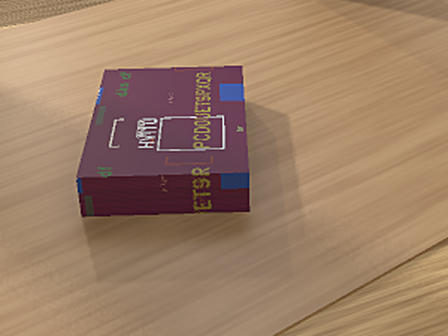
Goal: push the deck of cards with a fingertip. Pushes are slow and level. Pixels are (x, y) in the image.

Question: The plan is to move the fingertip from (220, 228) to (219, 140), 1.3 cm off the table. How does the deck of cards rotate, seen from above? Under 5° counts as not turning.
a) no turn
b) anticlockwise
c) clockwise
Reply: b

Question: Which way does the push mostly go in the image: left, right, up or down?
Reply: up
